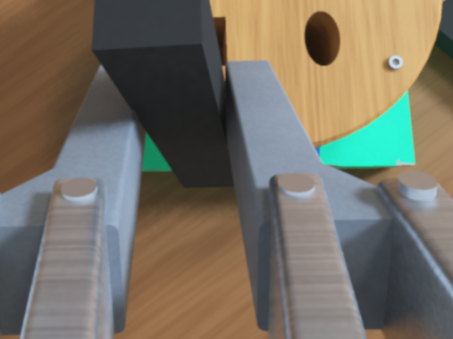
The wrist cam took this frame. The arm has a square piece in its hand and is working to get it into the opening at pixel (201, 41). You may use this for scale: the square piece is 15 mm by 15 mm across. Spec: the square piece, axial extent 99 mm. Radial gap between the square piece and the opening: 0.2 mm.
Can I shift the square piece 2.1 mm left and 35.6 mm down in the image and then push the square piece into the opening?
Not yet. That move goes the wrong way. Swing the square piece's rear end 5° right and 11° down in the image, pivoting on its tip. Shift the square piece 2.1 mm left and 35.6 mm up in the image. Then push it straight in.
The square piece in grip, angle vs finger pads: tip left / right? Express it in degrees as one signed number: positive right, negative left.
7
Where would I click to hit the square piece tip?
(209, 160)
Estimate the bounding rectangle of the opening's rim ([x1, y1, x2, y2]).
[175, 16, 227, 67]
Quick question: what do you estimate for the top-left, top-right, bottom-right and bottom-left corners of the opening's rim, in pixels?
(175, 18), (225, 16), (227, 66), (176, 67)
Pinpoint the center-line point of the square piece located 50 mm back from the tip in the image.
(188, 106)
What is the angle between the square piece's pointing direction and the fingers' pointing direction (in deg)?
43°
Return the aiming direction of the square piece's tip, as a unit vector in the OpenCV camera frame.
[0.15, 0.40, 0.91]
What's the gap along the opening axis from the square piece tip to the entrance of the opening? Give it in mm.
Can't tell exactly when looking along the axis: about 0 to 11 mm. A look from the side would settle it.
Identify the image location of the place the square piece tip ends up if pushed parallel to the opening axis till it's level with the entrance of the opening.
(209, 161)
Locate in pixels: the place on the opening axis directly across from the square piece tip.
(200, 39)
